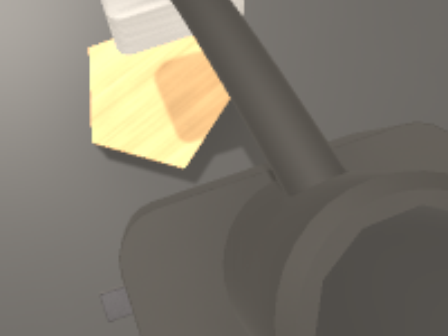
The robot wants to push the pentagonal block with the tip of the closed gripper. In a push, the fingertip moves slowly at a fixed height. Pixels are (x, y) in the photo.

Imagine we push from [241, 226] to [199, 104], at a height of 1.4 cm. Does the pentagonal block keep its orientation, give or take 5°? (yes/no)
no
